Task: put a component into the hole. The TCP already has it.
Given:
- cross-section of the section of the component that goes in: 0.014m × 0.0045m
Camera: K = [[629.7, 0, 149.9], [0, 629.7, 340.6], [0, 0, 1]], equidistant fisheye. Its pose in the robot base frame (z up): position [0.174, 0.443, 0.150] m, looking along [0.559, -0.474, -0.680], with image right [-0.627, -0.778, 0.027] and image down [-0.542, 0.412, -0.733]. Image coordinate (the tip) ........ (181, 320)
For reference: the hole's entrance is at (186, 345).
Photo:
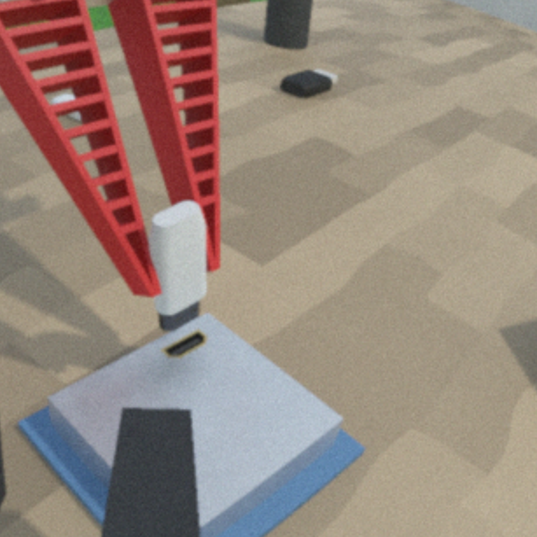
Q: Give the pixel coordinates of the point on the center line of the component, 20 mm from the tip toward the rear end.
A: (179, 271)
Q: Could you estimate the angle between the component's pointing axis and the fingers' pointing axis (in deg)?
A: 31.6
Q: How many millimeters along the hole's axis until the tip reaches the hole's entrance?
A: 7.7 mm
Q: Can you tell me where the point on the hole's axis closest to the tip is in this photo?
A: (188, 326)
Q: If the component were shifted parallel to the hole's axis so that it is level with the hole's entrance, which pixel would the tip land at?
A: (180, 339)
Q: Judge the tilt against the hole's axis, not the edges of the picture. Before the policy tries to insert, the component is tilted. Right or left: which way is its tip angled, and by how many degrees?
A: Right, 5.0 degrees
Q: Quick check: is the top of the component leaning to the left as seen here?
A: Yes.
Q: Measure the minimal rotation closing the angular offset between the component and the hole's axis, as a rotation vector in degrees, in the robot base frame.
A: [7, 0, 0]
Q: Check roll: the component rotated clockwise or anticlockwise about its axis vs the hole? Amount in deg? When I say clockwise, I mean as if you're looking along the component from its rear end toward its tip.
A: 3.0° clockwise
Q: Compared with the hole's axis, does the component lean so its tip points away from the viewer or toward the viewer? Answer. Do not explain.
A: away
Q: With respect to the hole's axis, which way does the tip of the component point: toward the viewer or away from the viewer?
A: away
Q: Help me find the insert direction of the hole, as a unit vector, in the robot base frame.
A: [0.00, 0.00, -1.00]
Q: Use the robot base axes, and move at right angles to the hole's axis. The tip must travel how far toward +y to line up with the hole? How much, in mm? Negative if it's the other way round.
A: 0.2
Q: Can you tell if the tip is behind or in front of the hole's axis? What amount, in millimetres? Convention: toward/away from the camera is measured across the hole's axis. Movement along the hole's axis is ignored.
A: 2.5 mm behind
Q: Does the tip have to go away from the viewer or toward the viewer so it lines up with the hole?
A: toward
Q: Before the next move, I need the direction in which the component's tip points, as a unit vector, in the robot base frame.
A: [0.01, -0.13, -0.99]
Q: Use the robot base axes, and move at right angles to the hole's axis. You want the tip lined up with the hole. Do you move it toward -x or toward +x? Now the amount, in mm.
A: 3.3 mm -x
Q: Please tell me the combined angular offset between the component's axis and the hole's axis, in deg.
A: 7.4
